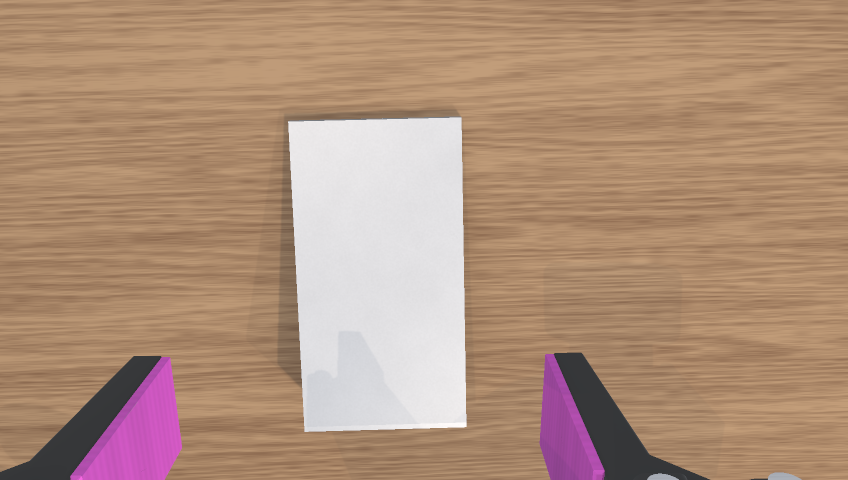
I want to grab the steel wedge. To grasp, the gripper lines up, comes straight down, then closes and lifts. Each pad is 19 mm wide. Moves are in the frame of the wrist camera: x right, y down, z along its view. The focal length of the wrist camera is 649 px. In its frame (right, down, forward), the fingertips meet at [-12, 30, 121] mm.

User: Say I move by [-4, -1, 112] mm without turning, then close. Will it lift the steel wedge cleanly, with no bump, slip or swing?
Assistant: Yes.

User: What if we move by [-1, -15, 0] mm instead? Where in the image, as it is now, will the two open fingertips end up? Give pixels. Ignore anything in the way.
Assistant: [171, 321] and [536, 318]

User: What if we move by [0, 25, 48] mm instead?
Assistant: [246, 453] and [508, 451]
